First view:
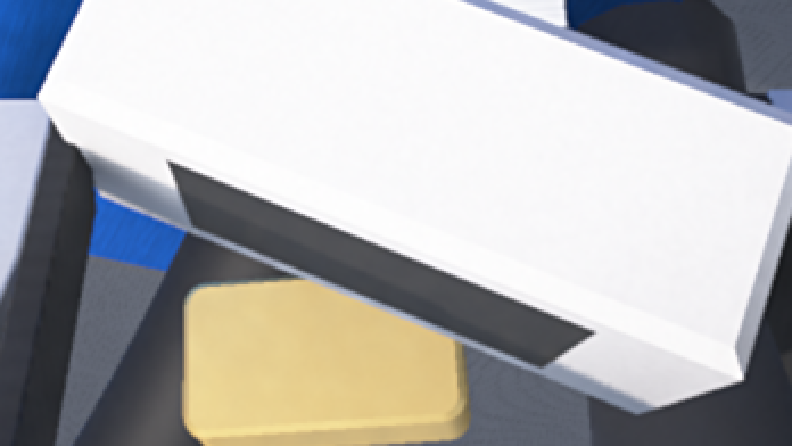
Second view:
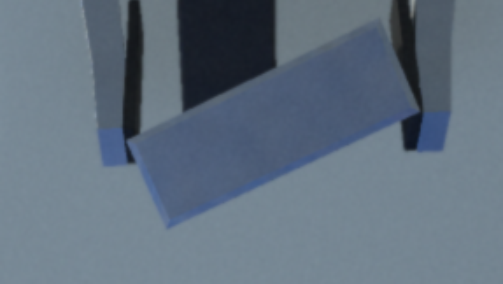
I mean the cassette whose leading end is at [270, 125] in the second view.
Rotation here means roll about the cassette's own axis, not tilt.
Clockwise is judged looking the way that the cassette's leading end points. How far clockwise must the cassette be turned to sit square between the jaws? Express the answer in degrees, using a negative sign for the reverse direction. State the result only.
-22.8

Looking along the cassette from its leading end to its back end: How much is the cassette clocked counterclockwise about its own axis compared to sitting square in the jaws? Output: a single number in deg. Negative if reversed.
22.8

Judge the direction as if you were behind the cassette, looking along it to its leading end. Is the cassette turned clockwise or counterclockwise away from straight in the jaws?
clockwise
